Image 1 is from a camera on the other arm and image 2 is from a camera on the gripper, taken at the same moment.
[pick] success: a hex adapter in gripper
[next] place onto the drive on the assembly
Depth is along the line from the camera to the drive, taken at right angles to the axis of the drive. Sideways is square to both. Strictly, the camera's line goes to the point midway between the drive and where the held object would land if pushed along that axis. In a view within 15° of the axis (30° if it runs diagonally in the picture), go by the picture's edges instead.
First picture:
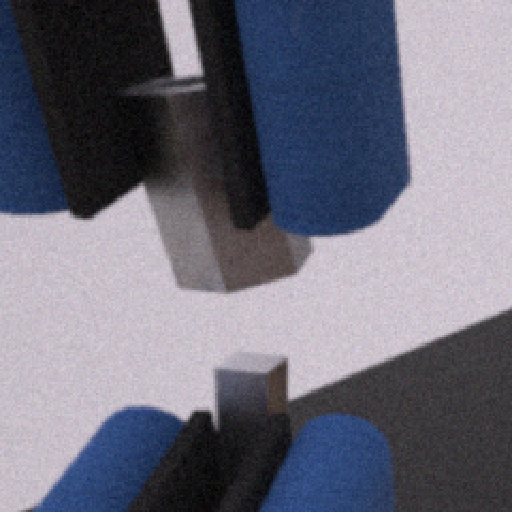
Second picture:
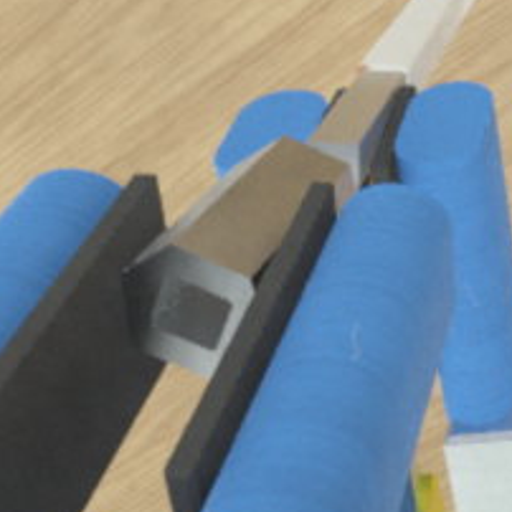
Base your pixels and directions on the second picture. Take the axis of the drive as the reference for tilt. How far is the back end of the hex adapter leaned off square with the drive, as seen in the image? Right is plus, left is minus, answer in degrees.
-11°

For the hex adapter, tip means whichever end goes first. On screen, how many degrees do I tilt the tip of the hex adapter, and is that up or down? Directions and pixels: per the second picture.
7°, down

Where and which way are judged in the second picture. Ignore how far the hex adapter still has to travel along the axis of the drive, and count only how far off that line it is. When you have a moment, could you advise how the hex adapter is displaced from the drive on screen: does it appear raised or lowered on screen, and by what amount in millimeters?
Raised, 1.2 mm

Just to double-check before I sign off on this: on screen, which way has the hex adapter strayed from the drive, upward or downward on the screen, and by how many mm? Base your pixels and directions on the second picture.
Upward, 1.2 mm

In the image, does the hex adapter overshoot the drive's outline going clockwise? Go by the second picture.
Yes.

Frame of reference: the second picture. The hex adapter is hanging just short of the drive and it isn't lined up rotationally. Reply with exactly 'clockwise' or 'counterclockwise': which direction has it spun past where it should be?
clockwise
